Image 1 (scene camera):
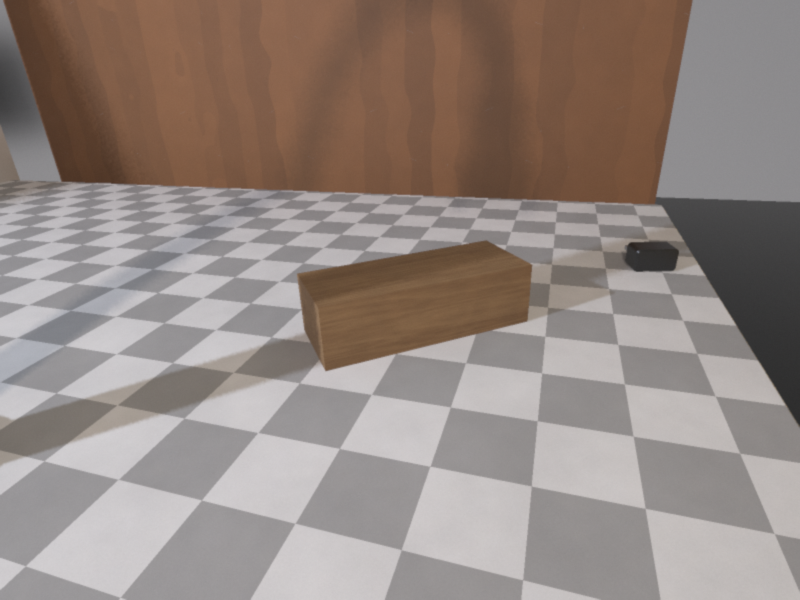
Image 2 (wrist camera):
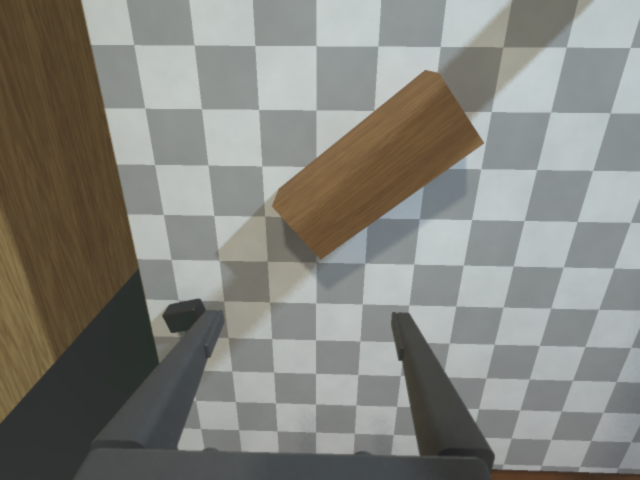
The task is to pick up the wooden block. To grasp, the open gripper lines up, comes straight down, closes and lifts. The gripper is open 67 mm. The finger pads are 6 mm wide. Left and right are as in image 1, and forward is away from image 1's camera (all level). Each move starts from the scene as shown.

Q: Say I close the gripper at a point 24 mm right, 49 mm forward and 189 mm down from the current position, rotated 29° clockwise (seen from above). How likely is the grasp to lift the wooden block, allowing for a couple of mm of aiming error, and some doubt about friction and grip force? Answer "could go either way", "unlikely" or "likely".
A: unlikely

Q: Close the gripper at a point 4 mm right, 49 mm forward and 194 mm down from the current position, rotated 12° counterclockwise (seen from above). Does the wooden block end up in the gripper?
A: No

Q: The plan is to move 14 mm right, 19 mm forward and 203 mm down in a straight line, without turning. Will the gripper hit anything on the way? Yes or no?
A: Yes
